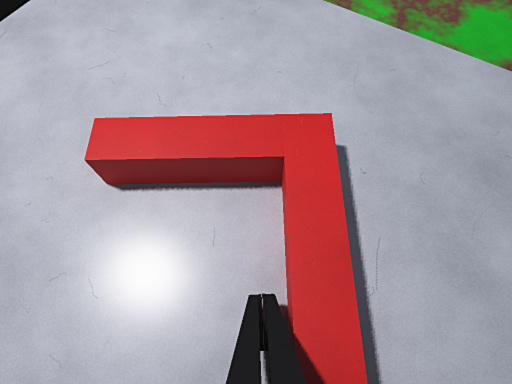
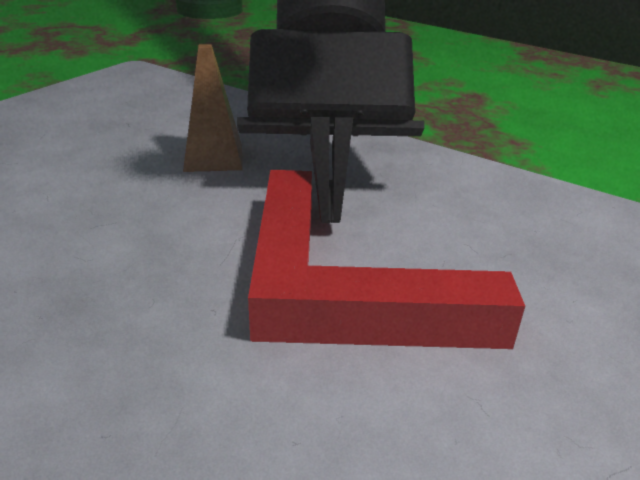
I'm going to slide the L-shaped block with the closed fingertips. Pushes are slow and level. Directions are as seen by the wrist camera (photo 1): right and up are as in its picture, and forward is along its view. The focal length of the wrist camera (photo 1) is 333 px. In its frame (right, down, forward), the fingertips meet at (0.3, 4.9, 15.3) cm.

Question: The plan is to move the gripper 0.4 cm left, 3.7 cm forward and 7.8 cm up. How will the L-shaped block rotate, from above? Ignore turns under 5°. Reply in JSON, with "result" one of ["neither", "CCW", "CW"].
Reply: {"result": "neither"}

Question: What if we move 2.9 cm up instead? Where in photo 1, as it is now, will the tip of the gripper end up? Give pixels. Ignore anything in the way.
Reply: (262, 234)

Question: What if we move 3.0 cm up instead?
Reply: (262, 231)

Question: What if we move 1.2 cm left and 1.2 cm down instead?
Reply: (236, 324)

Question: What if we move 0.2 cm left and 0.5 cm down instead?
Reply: (256, 308)
